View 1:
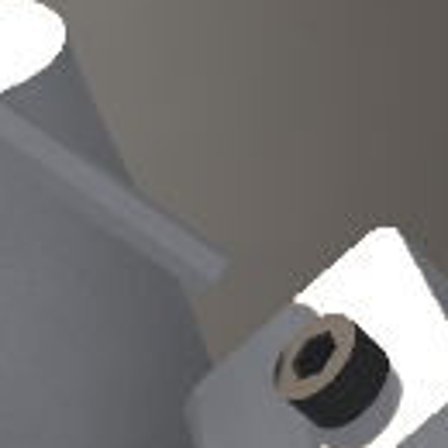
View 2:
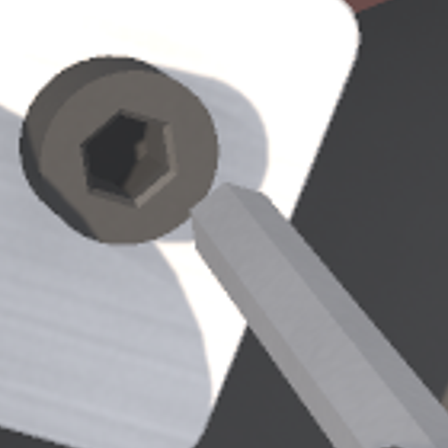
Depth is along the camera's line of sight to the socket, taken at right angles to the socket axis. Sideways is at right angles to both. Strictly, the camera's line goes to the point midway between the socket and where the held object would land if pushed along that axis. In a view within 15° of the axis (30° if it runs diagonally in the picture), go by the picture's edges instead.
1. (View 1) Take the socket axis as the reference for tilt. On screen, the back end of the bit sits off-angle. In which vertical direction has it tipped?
Down

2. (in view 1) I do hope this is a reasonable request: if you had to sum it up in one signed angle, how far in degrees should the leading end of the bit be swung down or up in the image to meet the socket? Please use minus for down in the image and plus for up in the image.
-6°

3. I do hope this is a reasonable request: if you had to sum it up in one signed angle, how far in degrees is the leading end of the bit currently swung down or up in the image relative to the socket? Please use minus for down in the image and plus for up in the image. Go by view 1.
+6°

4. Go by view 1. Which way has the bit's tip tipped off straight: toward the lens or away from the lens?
Toward the lens, by 2°.

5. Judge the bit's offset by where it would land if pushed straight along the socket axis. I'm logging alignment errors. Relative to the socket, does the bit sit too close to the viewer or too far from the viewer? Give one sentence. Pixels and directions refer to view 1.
It sits too close to the viewer.

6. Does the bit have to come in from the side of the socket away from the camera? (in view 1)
No
